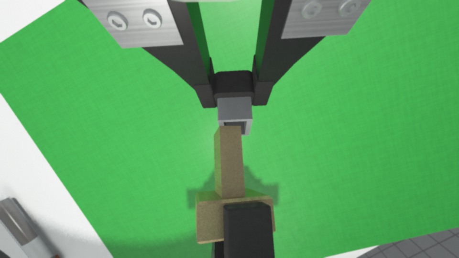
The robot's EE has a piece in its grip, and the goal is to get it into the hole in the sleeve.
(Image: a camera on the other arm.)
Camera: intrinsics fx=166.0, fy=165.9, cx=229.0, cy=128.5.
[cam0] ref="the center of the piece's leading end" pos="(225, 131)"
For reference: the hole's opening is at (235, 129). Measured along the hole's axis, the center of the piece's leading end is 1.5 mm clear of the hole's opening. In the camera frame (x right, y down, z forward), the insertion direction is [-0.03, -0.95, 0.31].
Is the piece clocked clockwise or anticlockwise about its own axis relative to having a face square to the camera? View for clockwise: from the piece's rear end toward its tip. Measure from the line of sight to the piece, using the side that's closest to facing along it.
Clockwise

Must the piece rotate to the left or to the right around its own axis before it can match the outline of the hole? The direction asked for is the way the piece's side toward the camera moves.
Left

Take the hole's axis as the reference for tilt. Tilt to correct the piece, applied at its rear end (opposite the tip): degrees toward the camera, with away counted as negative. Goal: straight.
5°

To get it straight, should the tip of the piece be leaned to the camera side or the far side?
Lean it 5° to the far side.
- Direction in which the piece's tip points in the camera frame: [-0.05, -0.97, 0.22]
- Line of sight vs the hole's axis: 72 degrees
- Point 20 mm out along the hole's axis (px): (237, 171)
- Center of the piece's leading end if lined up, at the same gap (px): (235, 131)
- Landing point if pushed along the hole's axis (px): (225, 128)
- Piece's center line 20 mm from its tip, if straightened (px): (226, 175)
